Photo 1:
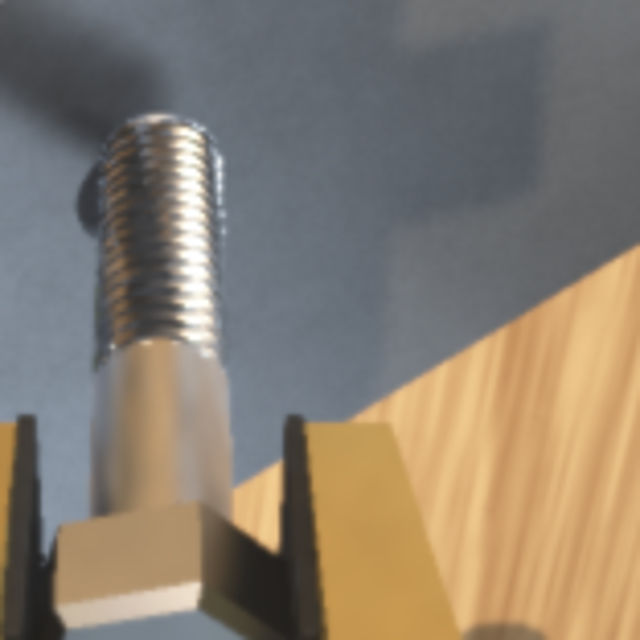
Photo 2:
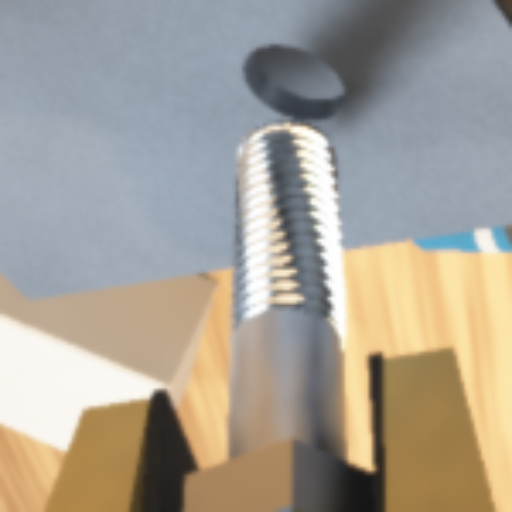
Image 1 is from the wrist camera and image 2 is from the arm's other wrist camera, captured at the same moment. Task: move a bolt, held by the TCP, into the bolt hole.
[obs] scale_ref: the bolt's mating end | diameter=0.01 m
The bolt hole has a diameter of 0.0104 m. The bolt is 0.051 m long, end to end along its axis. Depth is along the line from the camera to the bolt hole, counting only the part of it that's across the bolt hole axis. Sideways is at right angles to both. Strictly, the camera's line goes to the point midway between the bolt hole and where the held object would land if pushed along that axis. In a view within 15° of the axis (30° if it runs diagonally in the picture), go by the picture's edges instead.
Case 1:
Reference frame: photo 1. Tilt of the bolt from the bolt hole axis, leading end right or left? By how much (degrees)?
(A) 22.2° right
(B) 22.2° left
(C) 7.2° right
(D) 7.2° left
A
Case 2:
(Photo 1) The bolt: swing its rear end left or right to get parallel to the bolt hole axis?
right
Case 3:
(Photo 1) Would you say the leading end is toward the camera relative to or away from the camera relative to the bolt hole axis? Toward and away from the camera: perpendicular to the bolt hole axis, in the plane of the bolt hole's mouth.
toward
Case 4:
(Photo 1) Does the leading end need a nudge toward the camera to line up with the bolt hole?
no
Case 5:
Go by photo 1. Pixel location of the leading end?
[160, 158]
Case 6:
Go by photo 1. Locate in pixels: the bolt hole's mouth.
[134, 194]
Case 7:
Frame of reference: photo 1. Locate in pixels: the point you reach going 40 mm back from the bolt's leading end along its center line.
[160, 549]
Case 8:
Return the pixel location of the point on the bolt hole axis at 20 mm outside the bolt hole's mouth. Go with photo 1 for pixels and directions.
[229, 331]
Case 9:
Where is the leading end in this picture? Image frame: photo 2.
[286, 156]
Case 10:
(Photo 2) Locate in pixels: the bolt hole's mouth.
[293, 83]
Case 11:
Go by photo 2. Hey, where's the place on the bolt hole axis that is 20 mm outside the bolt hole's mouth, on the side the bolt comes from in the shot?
[218, 242]
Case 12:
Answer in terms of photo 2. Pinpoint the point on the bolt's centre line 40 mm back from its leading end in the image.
[287, 481]
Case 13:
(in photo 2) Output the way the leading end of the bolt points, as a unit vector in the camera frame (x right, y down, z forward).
[0.01, -0.60, 0.80]
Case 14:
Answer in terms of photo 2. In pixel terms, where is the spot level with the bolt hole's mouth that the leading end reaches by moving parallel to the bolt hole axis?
[301, 125]
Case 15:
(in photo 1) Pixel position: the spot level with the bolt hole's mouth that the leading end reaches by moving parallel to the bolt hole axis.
[141, 133]
